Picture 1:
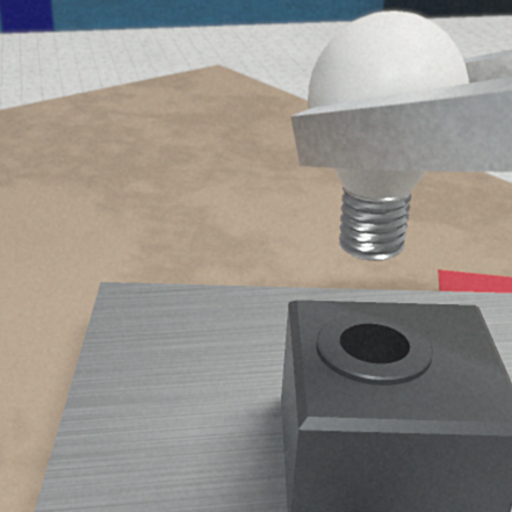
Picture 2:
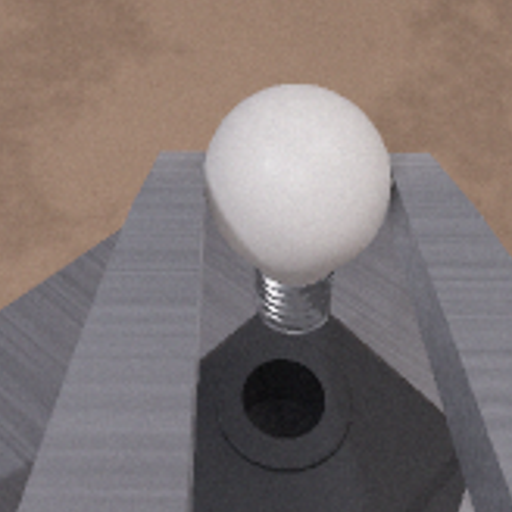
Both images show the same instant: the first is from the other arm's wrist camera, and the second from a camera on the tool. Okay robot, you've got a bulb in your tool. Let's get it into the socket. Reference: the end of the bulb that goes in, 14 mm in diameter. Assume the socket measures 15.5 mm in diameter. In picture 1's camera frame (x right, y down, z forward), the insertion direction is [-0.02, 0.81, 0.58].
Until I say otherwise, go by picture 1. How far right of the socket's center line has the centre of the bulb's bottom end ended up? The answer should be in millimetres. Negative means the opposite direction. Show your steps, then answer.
Bottom at (371, 245), socket at (374, 342)
Gap along the axis ≈ 21.9 mm
Pushed straight in, it lands at (359, 332)
Its miss has a component of 17.0 px left
Scale that way ≈ 4.54 px/mm
Offset = 17.0 / 4.54 = 3.7 mm
So: -3.7

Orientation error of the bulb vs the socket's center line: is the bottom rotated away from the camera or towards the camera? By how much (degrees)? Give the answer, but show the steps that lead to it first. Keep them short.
If it were straight, the bulb would be seen about 62° from end-on
It's seen about 62° from end-on
Its top leans 62 - 62 = 0°
So: 0 degrees

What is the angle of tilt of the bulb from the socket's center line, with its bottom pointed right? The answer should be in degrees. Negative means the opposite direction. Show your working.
Bottom at (371, 245)
30 mm back along its center line: (385, 104)
If it were straight, that would be at (391, 104)
The difference has a component of 5.6 px left
At about 5.4 px/mm, that's 5.6 / 5.4 = 1.0 mm
Its top leans asin(1.0 / 30) = 2° that way, so its bottom points right
So: +2

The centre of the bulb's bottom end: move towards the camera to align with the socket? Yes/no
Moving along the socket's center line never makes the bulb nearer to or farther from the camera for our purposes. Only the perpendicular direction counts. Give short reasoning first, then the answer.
Picture 1: bottom at (371, 245), socket at (374, 342)
Picture 2: bottom at (292, 302), socket at (283, 397)
Let g be the gap along the axis, d the offset away from picture 1's camera, and s the offset to the right in picture 1
s ≈ -3.8 mm
In picture 1 it looks 20.0 mm out along the axis: 0.83 g + 0.56 d + 0.01 s = 20.0
In picture 2 it looks 0.4 mm across the axis (right is positive): 0.79 d + 0.61 s = 0.4
Solving: g = 21.8 mm, d = 3.4 mm
So: Yes
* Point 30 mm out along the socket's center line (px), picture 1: (394, 220)
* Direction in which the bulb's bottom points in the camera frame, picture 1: [0.02, 0.81, 0.58]
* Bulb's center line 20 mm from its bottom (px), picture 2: (295, 226)
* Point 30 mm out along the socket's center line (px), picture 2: (290, 299)
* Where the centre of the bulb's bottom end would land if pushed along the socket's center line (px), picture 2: (287, 372)
